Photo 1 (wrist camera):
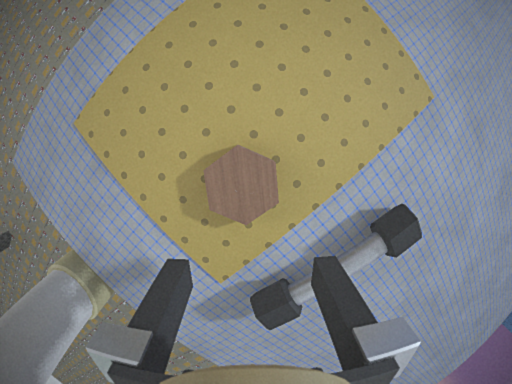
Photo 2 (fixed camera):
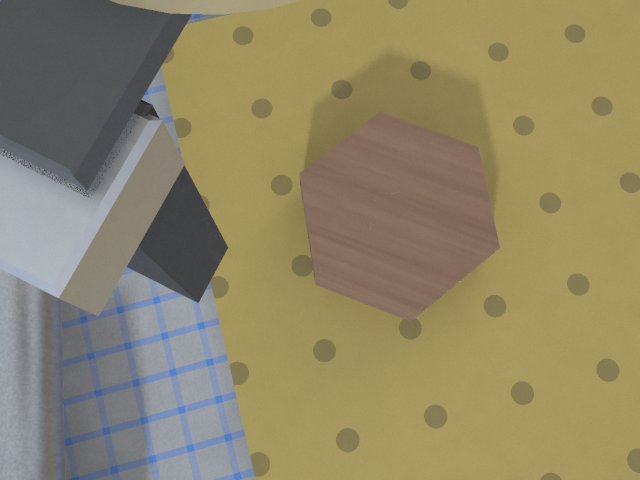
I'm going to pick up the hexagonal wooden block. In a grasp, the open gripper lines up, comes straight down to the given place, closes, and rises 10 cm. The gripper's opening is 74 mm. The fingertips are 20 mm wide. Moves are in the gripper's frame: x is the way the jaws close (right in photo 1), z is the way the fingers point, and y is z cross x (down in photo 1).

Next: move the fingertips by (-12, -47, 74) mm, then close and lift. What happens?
It's held firmly, and lifts cleanly.

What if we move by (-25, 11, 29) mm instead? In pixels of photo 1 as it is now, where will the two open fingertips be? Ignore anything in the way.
(170, 262) and (268, 263)

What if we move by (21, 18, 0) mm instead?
(227, 296) and (339, 290)

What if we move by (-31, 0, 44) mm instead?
(167, 240) and (259, 241)

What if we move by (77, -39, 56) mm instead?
(301, 187) and (383, 186)

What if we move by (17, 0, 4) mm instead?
(218, 270) and (335, 265)

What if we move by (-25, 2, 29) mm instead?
(168, 252) and (268, 253)

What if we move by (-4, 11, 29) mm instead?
(196, 263) and (295, 262)
